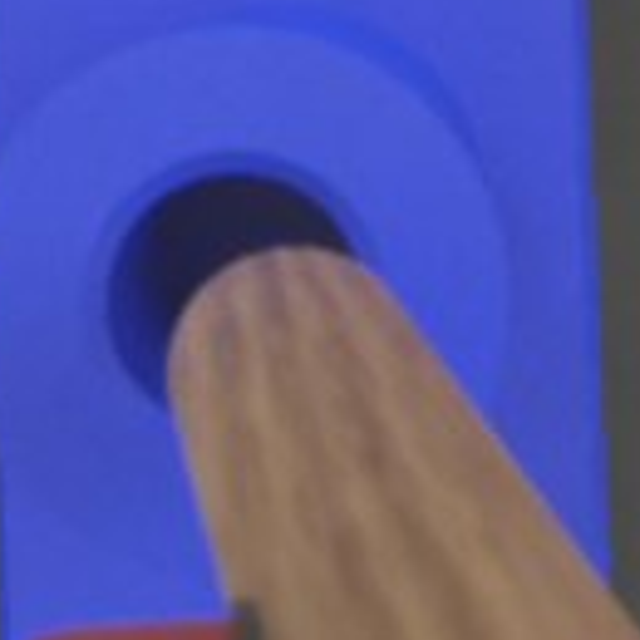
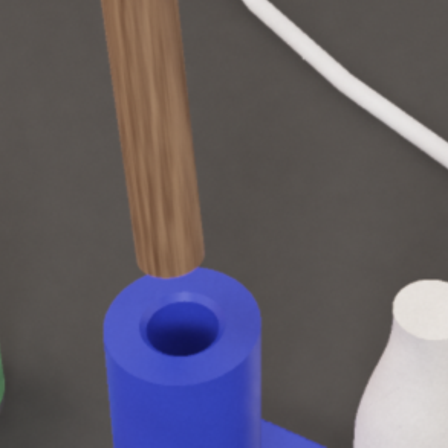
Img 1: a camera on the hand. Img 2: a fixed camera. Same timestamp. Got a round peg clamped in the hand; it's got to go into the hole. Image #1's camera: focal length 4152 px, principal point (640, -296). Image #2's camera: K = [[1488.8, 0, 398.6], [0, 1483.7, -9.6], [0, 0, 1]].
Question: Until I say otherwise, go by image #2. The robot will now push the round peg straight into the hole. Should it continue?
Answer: No. Swing the round peg's rear end 3 deg right and 6 deg closer to the camera, pivoting on its tip. Move the round peg 1.5 mm right and 3.9 mm closer to the camera. Then slide it straight in.
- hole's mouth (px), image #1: (233, 303)
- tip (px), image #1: (293, 373)
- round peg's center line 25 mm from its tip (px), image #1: (336, 462)
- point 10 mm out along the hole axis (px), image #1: (223, 321)
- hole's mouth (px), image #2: (182, 323)
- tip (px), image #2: (170, 256)
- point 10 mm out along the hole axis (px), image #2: (180, 285)
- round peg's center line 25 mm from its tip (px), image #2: (157, 143)
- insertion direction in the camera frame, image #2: [-0.05, 0.81, 0.58]
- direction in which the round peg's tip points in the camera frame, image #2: [0.02, 0.86, 0.50]
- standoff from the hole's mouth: 13.8 mm
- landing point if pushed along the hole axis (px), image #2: (173, 308)
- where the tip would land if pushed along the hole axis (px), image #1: (302, 345)

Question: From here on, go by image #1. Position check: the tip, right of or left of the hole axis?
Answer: right

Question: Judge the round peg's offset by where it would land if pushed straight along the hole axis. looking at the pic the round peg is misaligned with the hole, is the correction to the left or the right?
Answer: to the left
